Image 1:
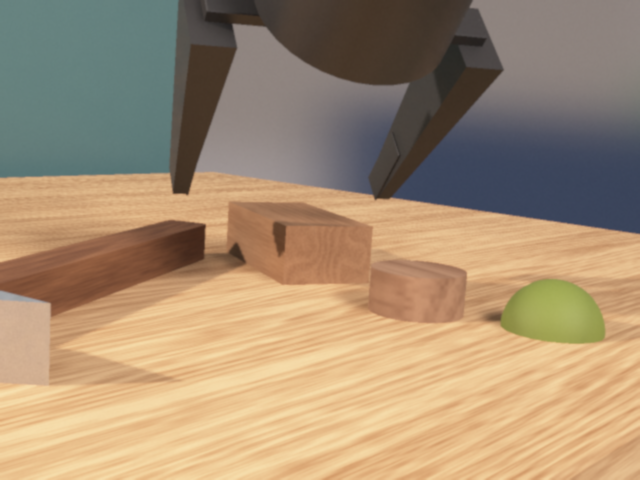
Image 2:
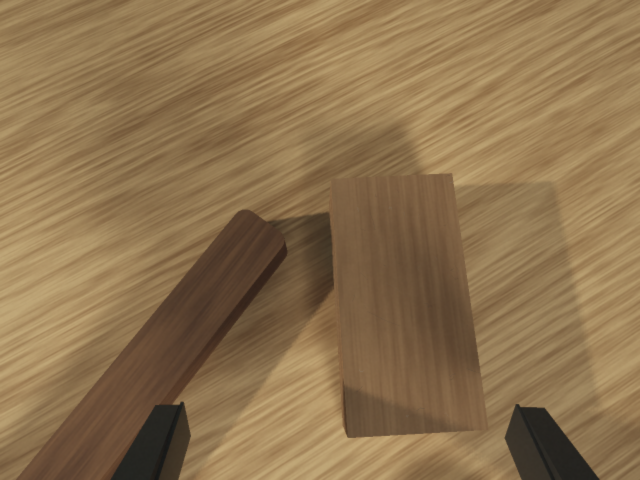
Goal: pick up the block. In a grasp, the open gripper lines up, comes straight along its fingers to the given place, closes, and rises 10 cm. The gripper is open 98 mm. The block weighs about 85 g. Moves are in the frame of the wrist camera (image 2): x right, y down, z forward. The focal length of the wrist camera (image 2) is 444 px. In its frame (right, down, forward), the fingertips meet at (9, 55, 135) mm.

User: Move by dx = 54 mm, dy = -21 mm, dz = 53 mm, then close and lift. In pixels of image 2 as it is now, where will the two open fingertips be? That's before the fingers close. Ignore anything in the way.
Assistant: (351, 319) and (582, 321)

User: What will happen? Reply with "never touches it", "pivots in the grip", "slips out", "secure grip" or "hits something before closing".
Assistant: hits something before closing

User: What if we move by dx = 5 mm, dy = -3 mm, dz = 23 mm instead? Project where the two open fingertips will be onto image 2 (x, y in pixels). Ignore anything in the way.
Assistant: (222, 383) and (496, 385)

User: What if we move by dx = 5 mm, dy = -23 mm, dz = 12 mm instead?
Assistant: (212, 334) and (507, 336)
